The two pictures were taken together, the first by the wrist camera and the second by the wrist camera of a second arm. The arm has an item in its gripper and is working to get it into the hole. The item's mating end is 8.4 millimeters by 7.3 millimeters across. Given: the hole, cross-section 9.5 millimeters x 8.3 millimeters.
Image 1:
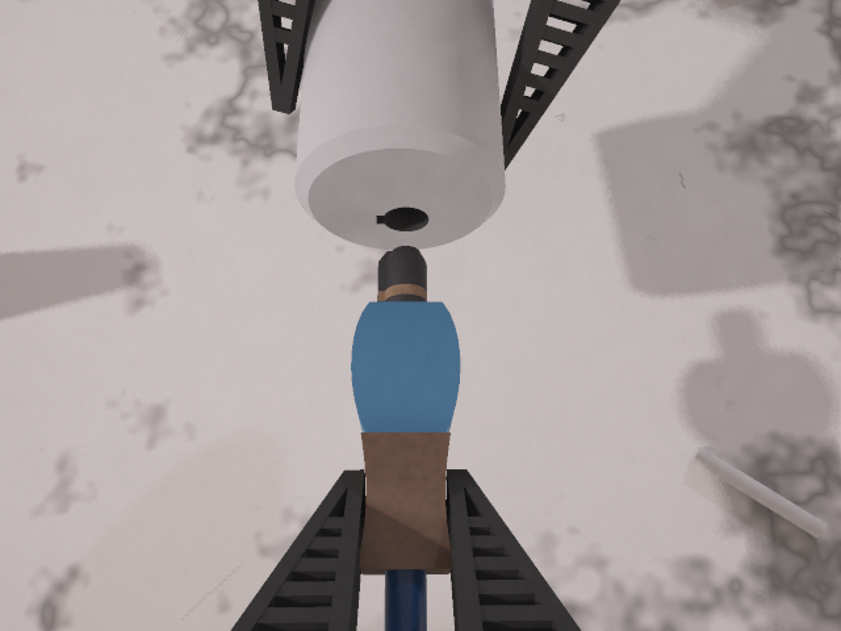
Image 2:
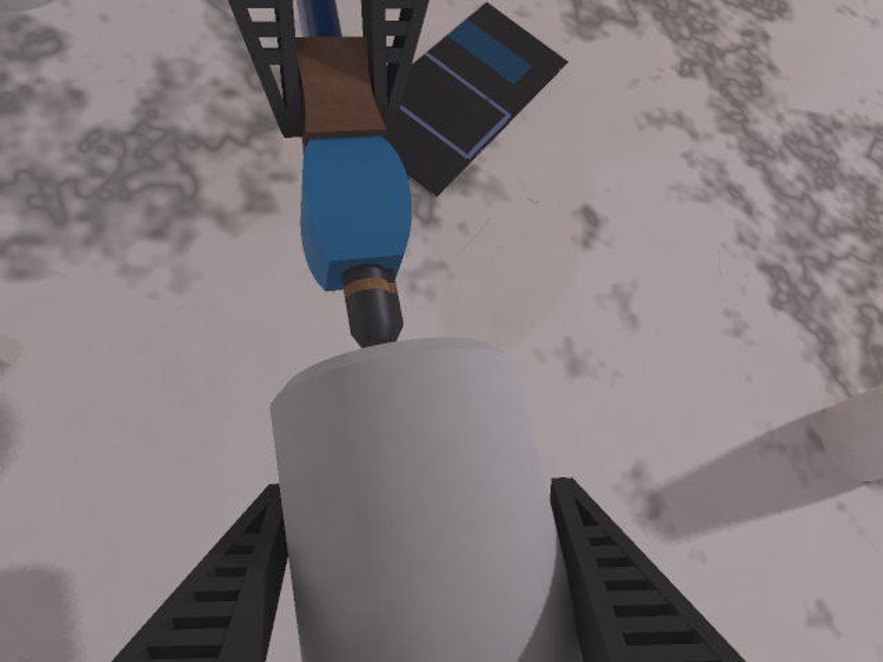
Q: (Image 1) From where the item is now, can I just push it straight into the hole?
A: Yes. It's lined up and straight, so push it straight in.
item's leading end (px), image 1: (405, 252)
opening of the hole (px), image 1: (405, 219)
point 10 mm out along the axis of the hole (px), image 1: (405, 269)
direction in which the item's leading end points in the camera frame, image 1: [-0.01, -0.92, 0.39]
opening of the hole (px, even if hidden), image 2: (383, 384)
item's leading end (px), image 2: (375, 344)
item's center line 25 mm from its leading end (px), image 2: (351, 204)
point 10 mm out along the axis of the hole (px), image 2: (372, 324)
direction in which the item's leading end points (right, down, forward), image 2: [0.19, 0.93, -0.30]
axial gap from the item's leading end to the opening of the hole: 7 mm
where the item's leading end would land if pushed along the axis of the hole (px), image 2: (383, 384)
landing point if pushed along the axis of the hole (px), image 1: (405, 219)
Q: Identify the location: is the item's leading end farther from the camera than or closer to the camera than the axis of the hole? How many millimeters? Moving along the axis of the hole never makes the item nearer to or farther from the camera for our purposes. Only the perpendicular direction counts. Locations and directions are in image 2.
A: 0 mm
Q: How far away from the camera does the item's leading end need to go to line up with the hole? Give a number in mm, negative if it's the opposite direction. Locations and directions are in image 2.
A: 0
